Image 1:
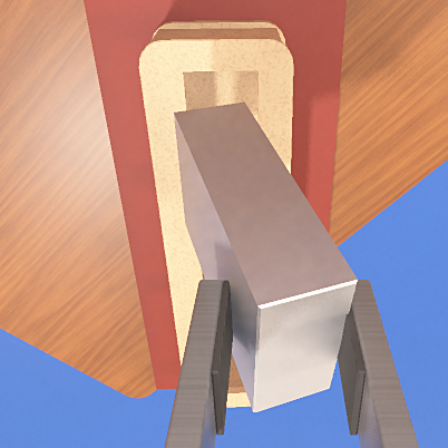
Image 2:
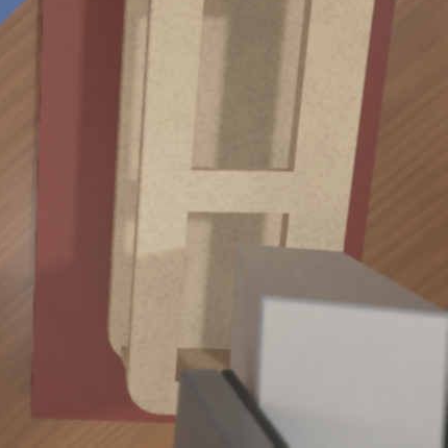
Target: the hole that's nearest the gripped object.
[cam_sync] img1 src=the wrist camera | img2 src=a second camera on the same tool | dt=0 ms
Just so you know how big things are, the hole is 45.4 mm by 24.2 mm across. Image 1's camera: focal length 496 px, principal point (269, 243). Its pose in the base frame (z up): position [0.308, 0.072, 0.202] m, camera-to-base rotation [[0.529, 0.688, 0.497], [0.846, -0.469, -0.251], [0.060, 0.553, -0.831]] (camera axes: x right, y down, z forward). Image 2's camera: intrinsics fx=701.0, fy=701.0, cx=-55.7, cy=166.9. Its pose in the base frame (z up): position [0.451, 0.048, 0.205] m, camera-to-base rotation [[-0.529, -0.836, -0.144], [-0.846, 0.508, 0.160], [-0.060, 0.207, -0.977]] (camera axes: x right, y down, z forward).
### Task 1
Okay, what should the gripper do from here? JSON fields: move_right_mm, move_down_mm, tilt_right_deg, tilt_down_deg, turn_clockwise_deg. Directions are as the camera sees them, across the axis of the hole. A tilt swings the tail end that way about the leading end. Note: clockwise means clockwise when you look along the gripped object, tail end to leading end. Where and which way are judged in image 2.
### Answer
{"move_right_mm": -3.2, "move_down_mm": 0.0, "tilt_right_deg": 17, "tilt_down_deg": 12, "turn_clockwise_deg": 0}
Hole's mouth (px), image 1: (223, 137)
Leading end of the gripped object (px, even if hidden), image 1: (212, 166)
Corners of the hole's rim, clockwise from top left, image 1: (182, 71), (257, 70), (259, 194), (194, 196)
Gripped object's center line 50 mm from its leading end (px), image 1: (267, 284)
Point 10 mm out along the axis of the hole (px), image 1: (223, 149)
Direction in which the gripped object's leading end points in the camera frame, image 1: [-0.35, -0.68, 0.65]
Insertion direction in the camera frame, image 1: [-0.06, -0.55, 0.83]
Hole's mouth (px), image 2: (230, 299)
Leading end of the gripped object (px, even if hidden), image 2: (282, 342)
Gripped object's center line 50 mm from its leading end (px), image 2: (317, 418)
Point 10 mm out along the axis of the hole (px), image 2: (244, 316)
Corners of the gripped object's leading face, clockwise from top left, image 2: (238, 245), (337, 253), (328, 444), (229, 428)
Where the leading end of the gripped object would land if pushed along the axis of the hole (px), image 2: (243, 300)
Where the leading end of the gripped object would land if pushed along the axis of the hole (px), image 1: (214, 138)
